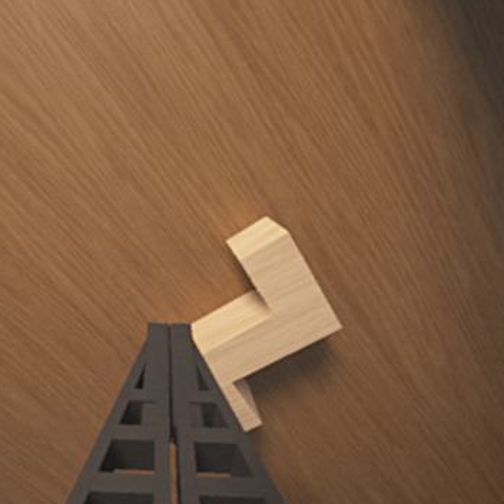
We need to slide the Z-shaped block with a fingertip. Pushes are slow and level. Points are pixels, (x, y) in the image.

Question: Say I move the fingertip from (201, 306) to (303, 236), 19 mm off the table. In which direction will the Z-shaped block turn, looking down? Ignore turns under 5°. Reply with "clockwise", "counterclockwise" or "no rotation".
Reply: clockwise
